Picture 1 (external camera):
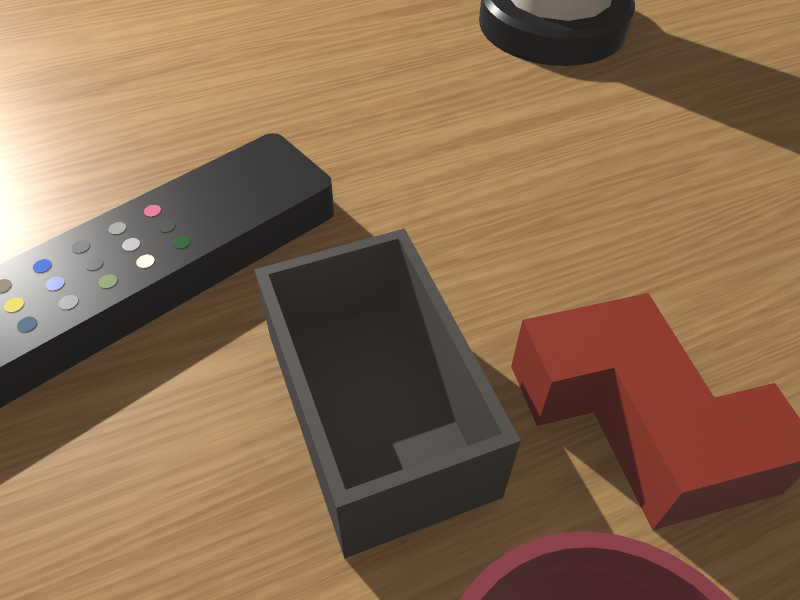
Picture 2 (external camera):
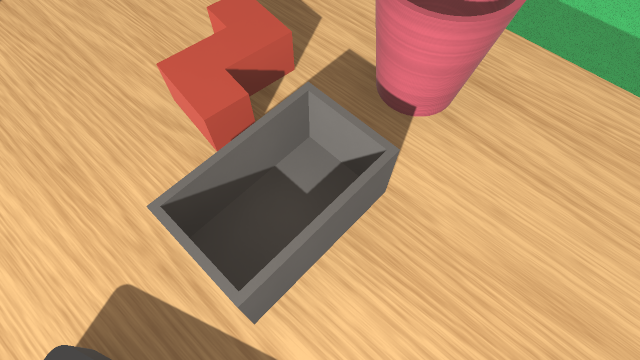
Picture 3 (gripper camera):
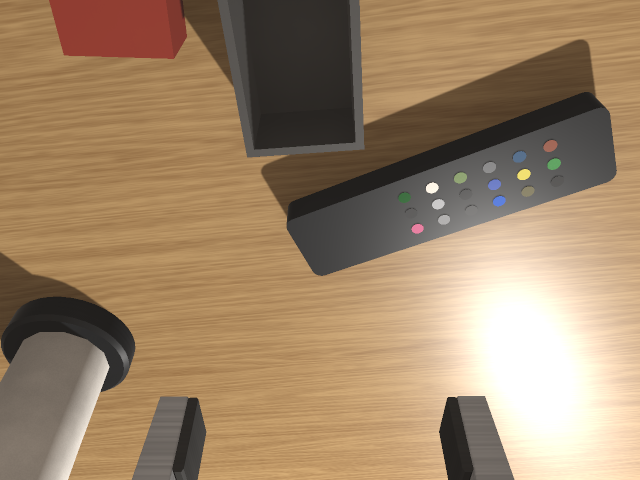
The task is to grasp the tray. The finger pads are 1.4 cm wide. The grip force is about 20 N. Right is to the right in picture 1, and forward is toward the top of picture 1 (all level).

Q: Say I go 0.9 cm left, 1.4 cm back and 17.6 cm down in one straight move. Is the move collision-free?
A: Yes.
